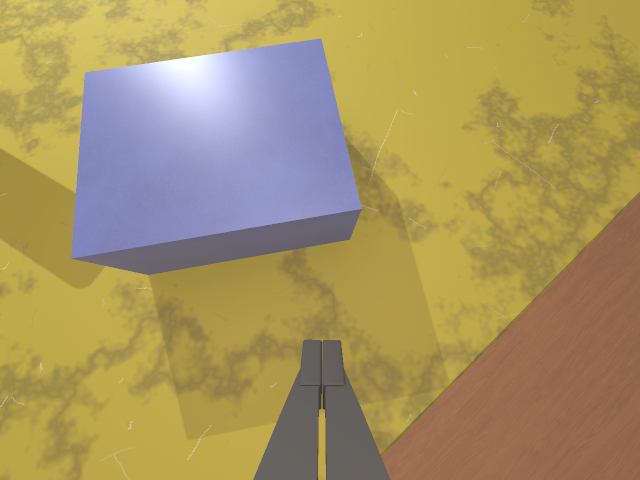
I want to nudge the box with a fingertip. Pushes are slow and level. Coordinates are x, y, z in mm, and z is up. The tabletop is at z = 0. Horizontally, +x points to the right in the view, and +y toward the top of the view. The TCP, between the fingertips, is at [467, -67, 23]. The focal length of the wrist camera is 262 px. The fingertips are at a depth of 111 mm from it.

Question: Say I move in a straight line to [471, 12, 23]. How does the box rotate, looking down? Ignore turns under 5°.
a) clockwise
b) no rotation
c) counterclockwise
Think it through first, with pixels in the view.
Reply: The push goes from [322, 351] to [328, 181].
In the view, it goes mostly up.
The center of mass is at [229, 163].
The push's line passes right of the center of mass.
Pushing up, right of the center of mass, turns it counterclockwise.
Answer: c

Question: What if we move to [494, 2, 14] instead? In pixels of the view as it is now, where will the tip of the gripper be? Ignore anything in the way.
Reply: [372, 206]

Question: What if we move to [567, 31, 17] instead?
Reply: [505, 155]

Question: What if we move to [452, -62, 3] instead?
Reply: [291, 334]
